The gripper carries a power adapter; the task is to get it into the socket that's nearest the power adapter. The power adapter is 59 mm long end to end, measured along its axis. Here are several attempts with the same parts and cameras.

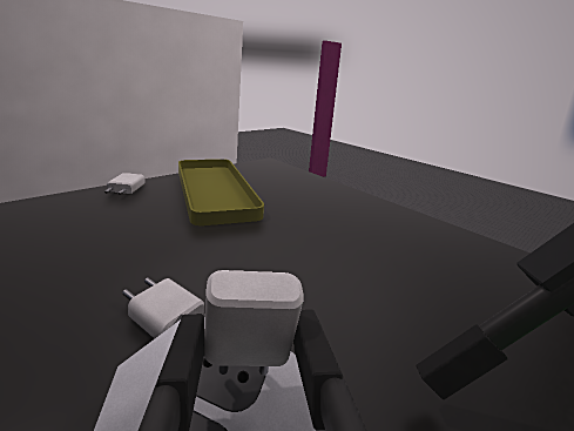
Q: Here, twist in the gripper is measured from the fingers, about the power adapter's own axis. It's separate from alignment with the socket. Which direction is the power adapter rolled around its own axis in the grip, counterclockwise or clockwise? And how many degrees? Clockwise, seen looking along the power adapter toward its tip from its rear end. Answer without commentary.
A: Clockwise, 0.2°
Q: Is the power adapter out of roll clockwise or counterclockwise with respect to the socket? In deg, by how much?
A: Counterclockwise, 24.6°
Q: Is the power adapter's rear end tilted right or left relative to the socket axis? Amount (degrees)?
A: Right, 5.9°
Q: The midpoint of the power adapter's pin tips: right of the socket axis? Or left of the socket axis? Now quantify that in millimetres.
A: Right, 8.7 mm
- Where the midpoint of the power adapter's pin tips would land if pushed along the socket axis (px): (243, 375)

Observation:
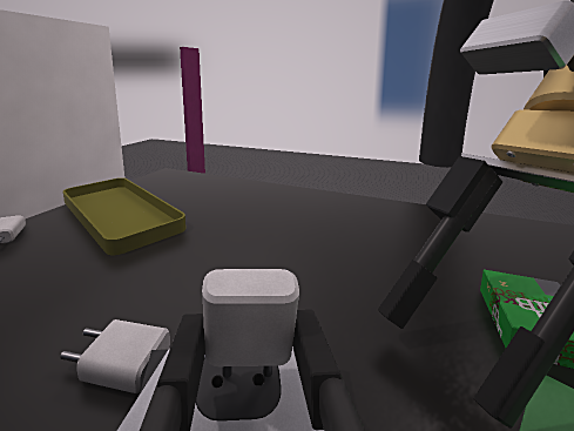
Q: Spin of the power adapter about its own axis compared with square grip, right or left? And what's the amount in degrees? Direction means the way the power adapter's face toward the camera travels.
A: 0.0°
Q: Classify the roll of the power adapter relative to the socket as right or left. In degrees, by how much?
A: 0.0°
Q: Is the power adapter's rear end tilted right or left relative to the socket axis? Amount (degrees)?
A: Right, 2.3°
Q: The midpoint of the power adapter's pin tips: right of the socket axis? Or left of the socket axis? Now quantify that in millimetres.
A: Right, 4.5 mm
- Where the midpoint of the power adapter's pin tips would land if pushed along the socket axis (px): (247, 374)

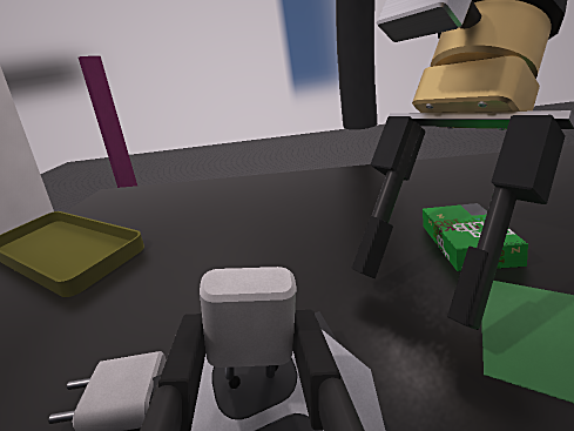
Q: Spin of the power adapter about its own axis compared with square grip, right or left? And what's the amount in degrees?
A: 0.0°
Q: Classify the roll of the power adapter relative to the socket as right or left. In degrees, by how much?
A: Left, 16.4°
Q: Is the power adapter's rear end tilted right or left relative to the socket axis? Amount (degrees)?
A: Right, 6.3°
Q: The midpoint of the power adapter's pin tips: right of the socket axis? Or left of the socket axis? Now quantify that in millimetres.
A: Left, 1.9 mm
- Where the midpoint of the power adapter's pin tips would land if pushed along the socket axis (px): (250, 376)

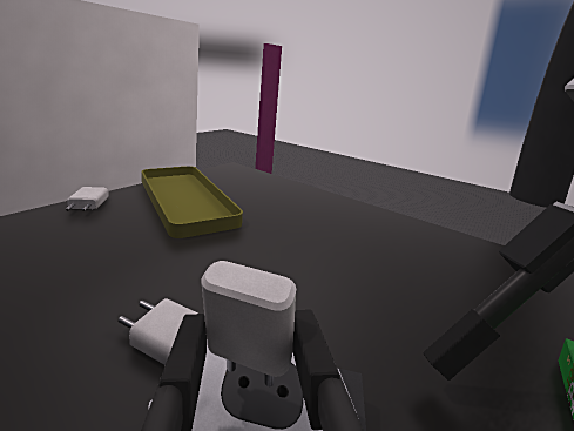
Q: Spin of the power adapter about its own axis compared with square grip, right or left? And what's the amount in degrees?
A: Left, 22.5°
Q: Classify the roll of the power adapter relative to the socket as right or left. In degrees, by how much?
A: Left, 8.2°
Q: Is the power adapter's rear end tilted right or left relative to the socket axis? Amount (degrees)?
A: Left, 2.0°
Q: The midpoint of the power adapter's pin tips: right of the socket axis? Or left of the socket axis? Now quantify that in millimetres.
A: Left, 6.4 mm
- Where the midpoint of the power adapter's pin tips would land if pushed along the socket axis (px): (249, 388)
